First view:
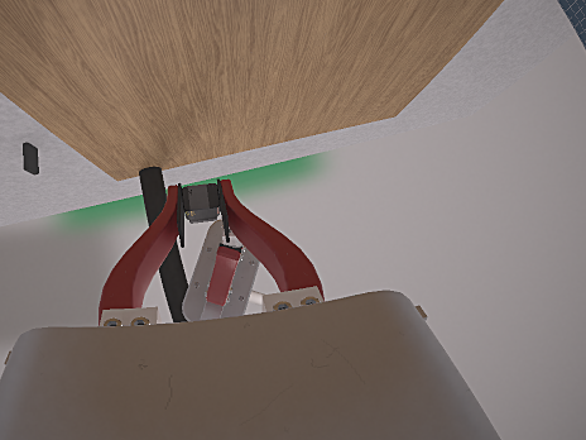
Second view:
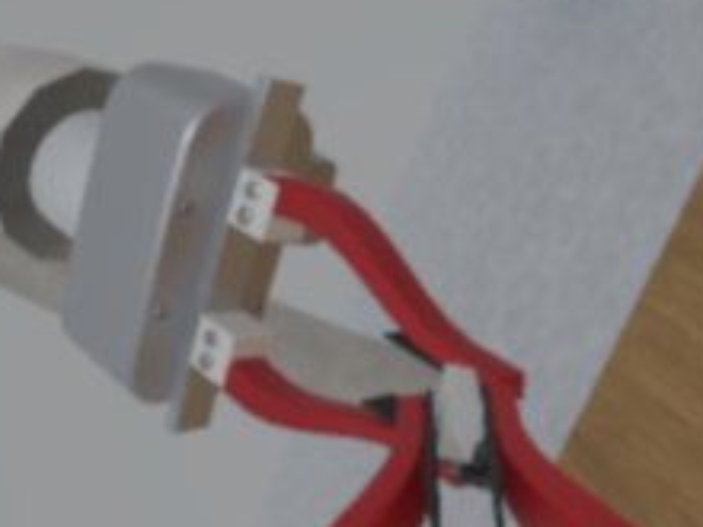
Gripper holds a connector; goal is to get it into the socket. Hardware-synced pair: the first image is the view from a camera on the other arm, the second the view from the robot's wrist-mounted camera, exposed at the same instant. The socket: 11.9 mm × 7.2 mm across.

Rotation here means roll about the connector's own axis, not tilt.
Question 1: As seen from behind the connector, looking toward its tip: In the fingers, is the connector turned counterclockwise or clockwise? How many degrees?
Clockwise, 19°

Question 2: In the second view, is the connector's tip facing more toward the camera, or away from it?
Away

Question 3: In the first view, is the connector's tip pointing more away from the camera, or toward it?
Toward

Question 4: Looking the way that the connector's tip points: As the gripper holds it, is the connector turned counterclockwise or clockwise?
Clockwise

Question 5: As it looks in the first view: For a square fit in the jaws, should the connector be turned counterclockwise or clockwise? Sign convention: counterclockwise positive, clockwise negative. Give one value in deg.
-19

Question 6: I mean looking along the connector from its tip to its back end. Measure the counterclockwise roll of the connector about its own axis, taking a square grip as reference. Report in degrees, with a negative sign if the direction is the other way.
19
